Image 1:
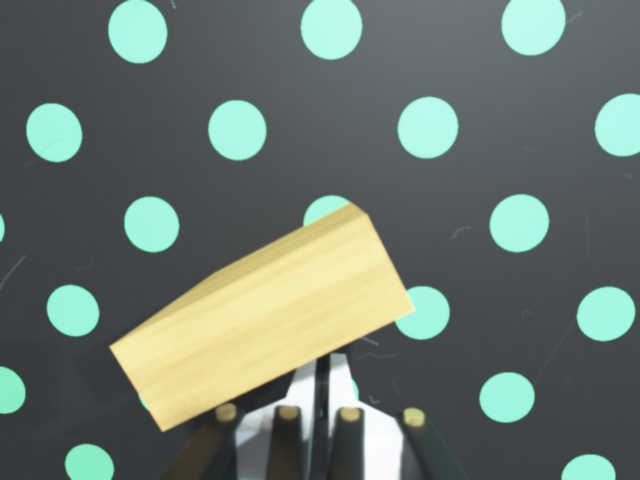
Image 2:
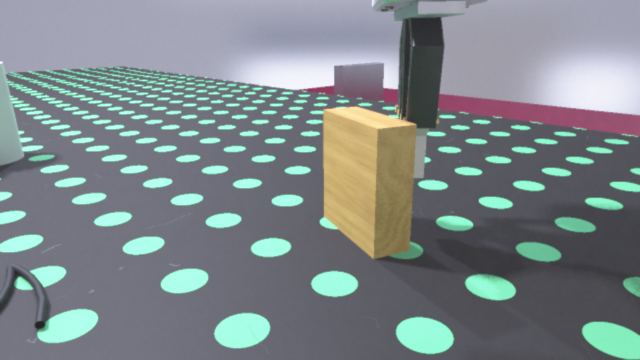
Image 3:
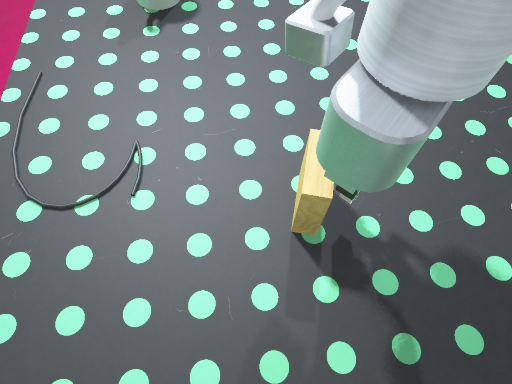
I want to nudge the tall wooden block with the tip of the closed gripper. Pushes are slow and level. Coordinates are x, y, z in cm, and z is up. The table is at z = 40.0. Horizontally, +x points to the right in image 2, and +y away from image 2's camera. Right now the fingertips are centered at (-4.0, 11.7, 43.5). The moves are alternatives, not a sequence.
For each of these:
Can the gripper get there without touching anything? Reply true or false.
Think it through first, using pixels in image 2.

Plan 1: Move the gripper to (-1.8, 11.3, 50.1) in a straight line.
Path of the gripper's tip: (411, 174) to (458, 66)
Height above the table: 3.5 cm to 10.1 cm
Nothing is in the way.
Answer: true

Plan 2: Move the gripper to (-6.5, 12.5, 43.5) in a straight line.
Path of the gripper's tip: (411, 174) to (371, 171)
Height above the table: 3.5 cm to 3.5 cm
After 0.3 cm, a finger hits the tall wooden block at (399, 119).
Answer: false

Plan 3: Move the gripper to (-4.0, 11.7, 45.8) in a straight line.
Path of the gripper's tip: (411, 174) to (413, 137)
Height above the table: 3.5 cm to 5.8 cm
Nothing is in the way.
Answer: true

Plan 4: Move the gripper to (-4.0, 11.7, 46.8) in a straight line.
Path of the gripper's tip: (411, 174) to (414, 122)
Height above the table: 3.5 cm to 6.8 cm
Nothing is in the way.
Answer: true
